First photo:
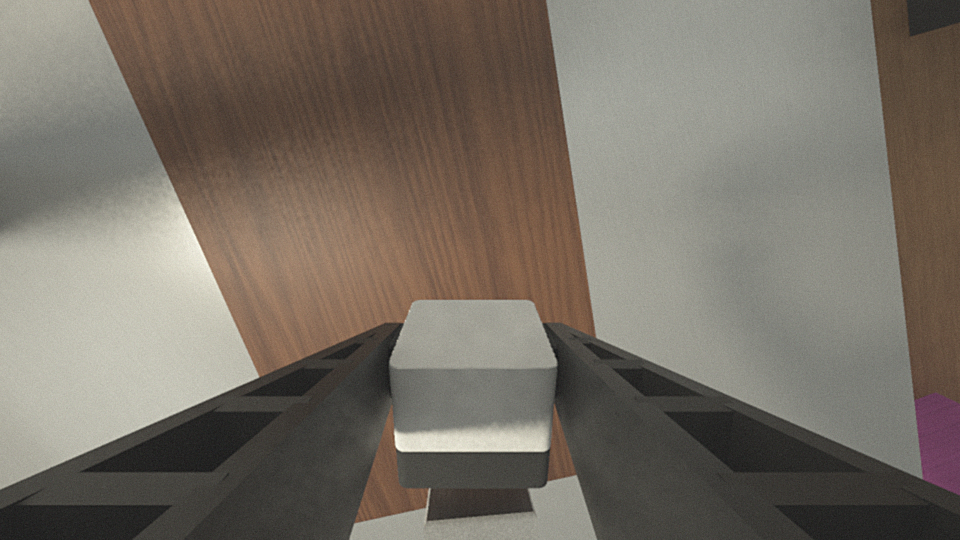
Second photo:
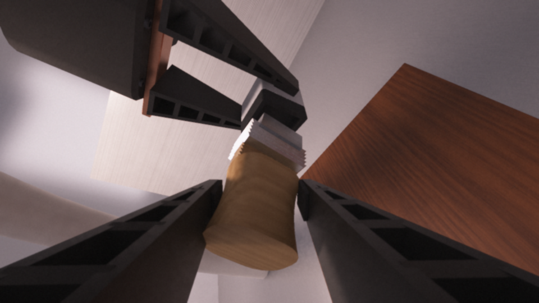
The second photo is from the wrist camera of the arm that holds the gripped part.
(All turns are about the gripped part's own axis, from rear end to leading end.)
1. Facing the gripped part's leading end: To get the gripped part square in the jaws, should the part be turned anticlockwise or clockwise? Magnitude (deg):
Clockwise, 31°
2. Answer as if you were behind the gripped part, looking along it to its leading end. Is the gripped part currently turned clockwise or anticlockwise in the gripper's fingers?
Clockwise
